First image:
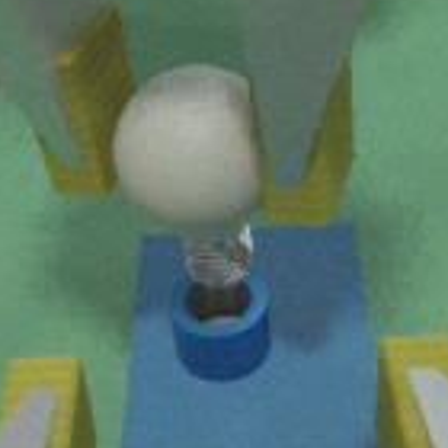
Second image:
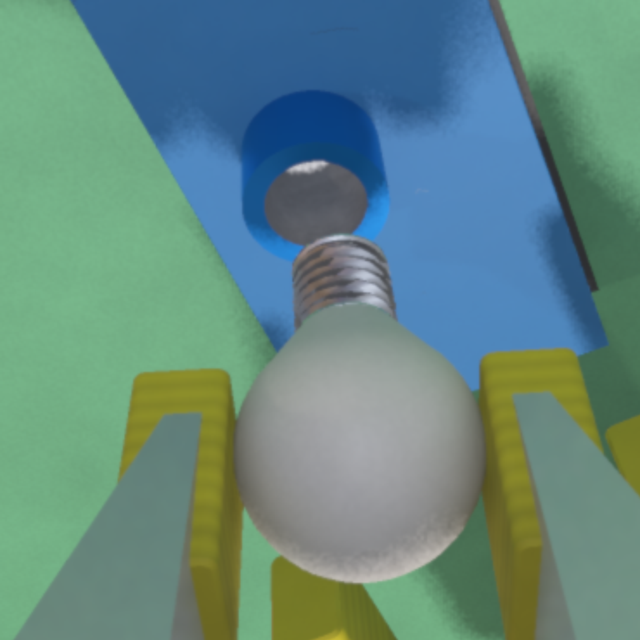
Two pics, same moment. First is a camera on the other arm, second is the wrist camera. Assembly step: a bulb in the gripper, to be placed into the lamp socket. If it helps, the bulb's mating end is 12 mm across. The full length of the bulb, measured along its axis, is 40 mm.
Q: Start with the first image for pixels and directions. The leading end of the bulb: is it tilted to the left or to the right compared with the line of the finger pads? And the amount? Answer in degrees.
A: 2.2° left
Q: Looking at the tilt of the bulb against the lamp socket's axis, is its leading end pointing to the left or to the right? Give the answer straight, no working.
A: right
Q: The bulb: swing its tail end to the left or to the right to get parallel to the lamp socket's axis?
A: right
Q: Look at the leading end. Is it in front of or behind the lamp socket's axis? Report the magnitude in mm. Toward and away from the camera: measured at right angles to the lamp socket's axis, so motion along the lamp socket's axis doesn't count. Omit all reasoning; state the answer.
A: 2 mm in front
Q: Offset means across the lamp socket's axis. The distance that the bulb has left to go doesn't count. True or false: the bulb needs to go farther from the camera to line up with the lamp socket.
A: True
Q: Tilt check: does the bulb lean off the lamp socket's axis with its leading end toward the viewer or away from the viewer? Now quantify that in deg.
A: 6.1° away
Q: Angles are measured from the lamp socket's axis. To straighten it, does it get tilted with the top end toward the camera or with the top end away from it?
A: Top away
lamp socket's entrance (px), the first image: x=217, y=299
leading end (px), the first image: x=220, y=263
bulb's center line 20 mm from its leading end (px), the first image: x=205, y=184
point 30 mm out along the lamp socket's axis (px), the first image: x=201, y=174
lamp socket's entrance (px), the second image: x=316, y=205
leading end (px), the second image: x=340, y=267
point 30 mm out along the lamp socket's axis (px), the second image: x=331, y=364
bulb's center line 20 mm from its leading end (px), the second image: x=353, y=396
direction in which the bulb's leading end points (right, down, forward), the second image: [-0.08, -0.68, 0.73]
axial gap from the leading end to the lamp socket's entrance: 11 mm
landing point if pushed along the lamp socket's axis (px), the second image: x=333, y=213
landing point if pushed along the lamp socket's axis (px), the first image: x=226, y=306
